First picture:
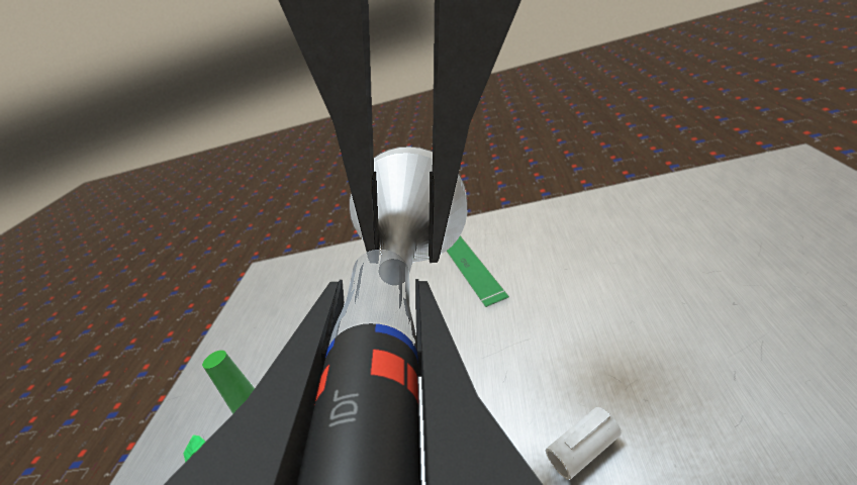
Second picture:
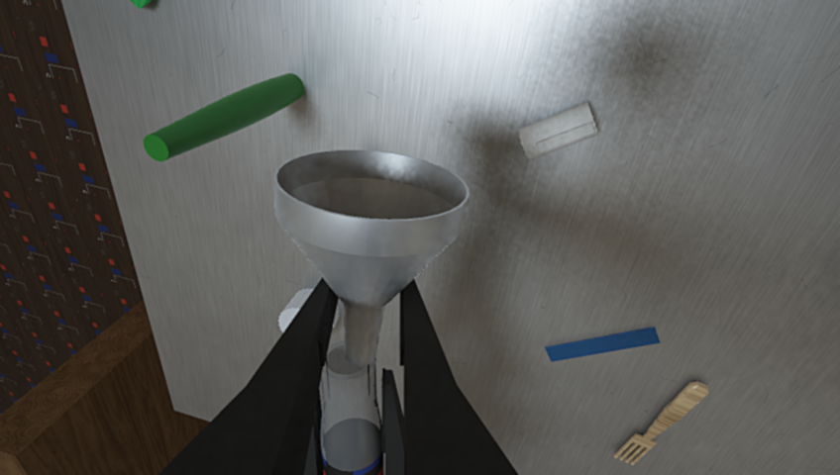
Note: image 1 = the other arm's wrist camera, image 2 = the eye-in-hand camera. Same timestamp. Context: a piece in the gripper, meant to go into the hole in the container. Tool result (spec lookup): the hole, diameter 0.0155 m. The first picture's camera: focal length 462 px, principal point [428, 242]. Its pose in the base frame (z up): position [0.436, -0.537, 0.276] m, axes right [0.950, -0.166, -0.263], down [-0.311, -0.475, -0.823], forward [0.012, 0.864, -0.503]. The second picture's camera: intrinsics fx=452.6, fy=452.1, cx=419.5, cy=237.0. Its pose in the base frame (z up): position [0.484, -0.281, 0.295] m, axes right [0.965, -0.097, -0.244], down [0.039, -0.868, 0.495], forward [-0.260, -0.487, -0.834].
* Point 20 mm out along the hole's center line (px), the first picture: [383, 248]
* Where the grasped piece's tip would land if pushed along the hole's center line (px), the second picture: [360, 358]
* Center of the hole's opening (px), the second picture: [347, 358]
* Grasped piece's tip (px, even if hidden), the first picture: [393, 272]
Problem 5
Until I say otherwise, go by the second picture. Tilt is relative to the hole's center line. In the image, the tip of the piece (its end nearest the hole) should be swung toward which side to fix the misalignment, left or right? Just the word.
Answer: right
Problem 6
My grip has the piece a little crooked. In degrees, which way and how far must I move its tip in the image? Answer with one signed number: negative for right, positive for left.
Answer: -5.3°
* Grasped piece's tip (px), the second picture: [360, 354]
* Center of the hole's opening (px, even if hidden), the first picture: [380, 274]
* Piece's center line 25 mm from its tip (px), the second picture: [364, 297]
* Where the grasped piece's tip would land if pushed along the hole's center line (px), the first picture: [393, 274]
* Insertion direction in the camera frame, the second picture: [-0.03, 0.88, 0.47]
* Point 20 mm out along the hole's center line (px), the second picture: [344, 314]
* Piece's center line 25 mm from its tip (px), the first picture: [401, 241]
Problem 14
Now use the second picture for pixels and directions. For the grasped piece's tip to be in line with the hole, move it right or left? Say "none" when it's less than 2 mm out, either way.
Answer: Left
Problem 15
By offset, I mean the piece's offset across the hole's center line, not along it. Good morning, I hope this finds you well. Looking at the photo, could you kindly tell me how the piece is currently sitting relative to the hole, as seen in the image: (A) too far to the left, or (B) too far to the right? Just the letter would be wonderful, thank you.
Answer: B
